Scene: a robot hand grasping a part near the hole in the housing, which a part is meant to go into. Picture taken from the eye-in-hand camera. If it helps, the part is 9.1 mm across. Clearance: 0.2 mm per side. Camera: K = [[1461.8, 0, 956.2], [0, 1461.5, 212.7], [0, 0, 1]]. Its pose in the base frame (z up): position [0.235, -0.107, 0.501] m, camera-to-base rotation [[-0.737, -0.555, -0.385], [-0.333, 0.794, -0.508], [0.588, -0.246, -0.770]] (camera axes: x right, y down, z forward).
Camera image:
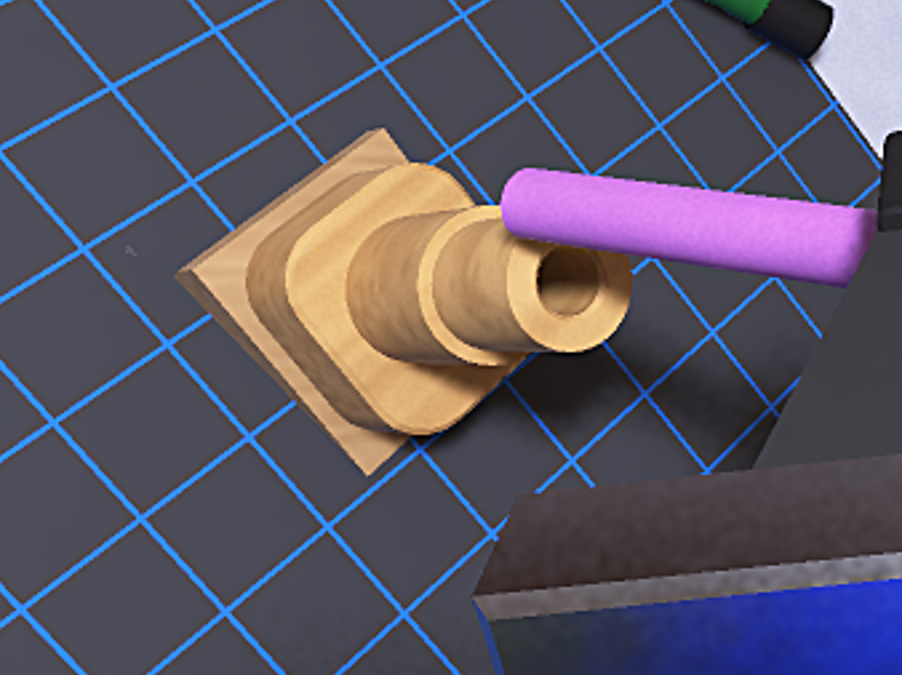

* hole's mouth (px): (571, 280)
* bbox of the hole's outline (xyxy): [539, 245, 602, 316]
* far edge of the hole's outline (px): (602, 277)
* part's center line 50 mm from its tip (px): (851, 248)
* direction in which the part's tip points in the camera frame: [-0.87, -0.10, 0.48]
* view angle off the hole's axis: 31°
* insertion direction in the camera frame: [-0.71, 0.06, 0.70]
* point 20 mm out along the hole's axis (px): (656, 276)
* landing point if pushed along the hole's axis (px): (510, 205)

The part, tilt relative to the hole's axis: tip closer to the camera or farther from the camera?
closer

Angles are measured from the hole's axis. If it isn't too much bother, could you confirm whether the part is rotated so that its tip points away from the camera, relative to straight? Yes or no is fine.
No

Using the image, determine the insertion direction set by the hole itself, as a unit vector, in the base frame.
[0.22, -0.07, -0.97]

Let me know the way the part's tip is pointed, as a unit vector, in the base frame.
[0.51, -0.04, -0.86]

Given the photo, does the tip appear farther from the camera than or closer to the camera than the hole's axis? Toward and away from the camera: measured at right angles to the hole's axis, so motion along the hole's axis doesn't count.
closer

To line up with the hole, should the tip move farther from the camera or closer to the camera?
farther

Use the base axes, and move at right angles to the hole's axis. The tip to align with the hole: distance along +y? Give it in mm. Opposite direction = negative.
2.9

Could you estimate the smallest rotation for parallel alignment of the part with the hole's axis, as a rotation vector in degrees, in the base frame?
[-1, 18, -1]

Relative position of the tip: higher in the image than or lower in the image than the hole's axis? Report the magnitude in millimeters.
higher, 10.7 mm

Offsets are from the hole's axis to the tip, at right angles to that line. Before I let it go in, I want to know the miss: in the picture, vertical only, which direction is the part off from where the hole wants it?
Up

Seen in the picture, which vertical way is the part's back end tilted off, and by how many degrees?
Down, 10°

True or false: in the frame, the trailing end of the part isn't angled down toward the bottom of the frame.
False
